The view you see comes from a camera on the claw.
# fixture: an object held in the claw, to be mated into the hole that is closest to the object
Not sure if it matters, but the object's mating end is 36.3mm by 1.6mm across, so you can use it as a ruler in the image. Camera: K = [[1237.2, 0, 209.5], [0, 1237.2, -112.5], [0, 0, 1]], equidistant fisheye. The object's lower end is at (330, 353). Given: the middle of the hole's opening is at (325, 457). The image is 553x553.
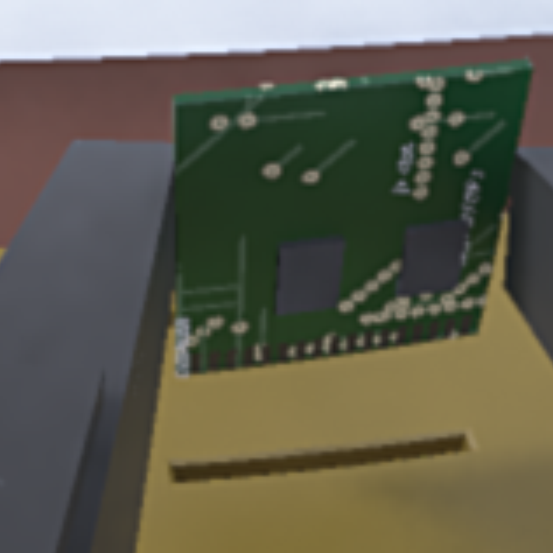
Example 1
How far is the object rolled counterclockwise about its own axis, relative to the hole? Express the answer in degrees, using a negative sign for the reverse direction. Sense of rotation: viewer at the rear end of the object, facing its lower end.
2.1

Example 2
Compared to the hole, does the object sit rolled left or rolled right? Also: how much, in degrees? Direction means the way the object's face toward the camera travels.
Right, 2.1 degrees

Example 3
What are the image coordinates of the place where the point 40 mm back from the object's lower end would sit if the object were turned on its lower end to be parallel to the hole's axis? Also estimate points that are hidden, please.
(366, 75)

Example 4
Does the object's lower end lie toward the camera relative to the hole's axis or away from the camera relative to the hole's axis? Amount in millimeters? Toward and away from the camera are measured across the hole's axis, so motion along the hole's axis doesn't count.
Away, 4 mm

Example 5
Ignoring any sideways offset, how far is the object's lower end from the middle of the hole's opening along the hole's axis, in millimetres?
16 mm

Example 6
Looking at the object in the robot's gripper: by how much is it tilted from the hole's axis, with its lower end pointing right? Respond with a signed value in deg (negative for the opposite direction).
0.8

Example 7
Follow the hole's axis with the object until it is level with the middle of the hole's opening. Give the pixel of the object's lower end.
(318, 435)

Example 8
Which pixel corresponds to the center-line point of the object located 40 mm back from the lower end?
(359, 81)

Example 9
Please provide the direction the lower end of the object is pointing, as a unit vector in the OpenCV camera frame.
[-0.01, 0.89, 0.46]

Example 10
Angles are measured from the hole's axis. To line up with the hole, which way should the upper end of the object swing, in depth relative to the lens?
Away from the lens

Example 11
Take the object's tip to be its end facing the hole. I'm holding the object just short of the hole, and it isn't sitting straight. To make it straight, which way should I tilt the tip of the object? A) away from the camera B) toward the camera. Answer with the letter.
B

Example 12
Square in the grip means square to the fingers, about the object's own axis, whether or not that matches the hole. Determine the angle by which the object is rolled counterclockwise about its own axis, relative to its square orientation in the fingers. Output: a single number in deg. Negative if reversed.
11.0
